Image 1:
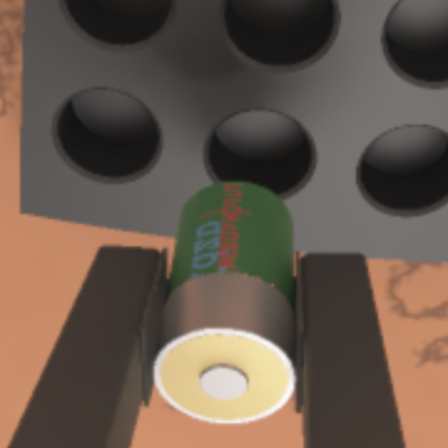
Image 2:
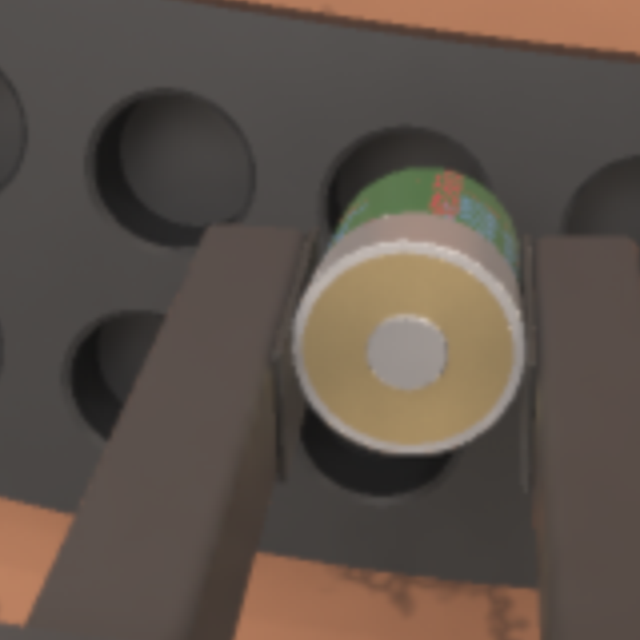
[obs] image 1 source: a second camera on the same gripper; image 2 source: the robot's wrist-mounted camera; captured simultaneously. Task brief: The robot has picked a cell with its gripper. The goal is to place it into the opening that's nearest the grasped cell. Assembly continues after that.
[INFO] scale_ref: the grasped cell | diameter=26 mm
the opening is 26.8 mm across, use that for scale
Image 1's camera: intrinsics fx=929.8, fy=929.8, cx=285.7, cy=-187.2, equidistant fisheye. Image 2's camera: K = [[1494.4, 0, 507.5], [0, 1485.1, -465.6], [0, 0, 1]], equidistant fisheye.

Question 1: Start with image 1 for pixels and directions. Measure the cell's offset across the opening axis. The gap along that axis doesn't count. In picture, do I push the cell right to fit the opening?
Yes
